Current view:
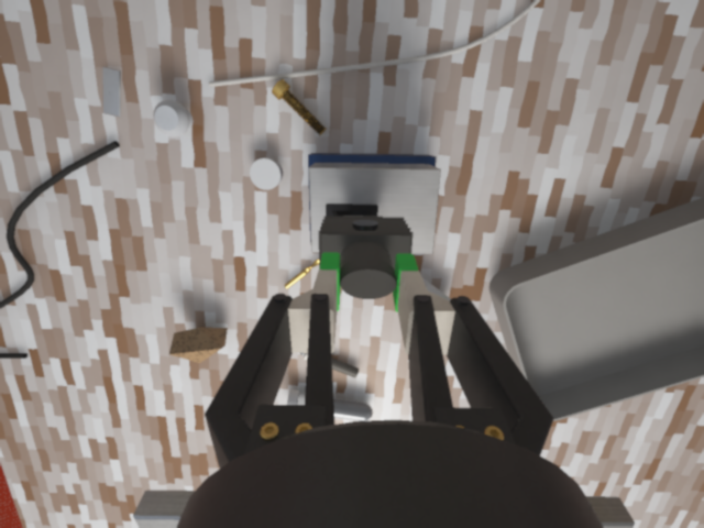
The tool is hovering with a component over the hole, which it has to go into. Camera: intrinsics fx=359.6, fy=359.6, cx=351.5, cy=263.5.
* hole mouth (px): (351, 221)
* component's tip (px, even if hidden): (362, 225)
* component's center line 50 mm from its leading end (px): (364, 245)
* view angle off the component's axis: 14°
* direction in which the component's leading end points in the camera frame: [0.00, -0.34, 0.94]

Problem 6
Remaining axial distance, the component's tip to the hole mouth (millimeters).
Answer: Unclear from nearly end-on: probably 0 to 13 mm. A look from the side would help.
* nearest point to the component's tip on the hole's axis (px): (351, 223)
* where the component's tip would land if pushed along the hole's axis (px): (362, 223)
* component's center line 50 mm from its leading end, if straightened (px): (364, 245)

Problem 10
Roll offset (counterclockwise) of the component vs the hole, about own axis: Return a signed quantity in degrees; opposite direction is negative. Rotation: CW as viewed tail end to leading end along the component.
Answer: 0
